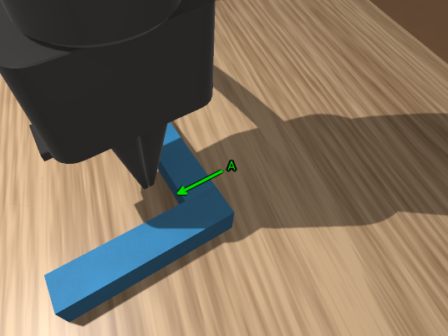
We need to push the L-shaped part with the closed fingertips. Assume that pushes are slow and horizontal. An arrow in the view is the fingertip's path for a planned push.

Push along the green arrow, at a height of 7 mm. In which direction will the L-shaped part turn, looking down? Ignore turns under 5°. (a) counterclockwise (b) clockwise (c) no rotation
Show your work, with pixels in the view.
The push goes from [221, 171] to [178, 193].
In the view, it goes mostly left.
The center of mass is at [158, 199]. Projected to the push's height, it's at [159, 203].
The push's line passes through the center of mass.
Pushing left, through the center of mass, slides it with almost no turn.
Answer: c
